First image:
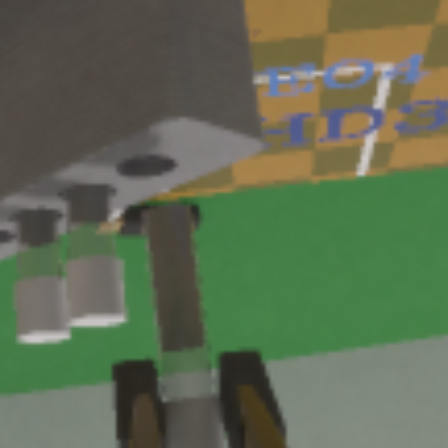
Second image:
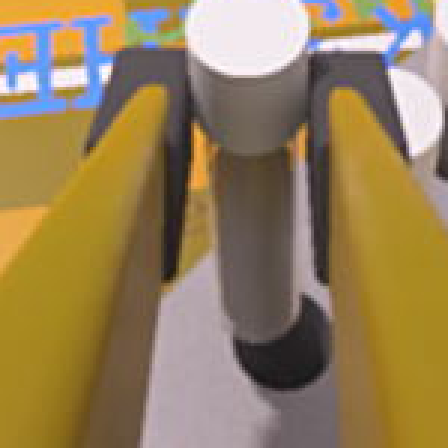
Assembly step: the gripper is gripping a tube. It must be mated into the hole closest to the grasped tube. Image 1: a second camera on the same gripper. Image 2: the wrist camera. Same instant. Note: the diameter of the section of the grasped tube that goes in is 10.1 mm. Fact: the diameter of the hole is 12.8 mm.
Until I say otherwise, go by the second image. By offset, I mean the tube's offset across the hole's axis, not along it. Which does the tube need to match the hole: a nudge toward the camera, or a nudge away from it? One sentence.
It needs a nudge away from the camera.
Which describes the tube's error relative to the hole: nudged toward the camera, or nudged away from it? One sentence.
It's nudged toward the camera.
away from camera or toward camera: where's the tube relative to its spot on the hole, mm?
toward camera, 0.8 mm
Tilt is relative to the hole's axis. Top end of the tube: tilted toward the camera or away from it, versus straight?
Away
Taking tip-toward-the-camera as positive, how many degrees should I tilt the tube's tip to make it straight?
-4 degrees
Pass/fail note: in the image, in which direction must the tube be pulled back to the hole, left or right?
Right
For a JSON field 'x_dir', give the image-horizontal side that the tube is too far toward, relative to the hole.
left
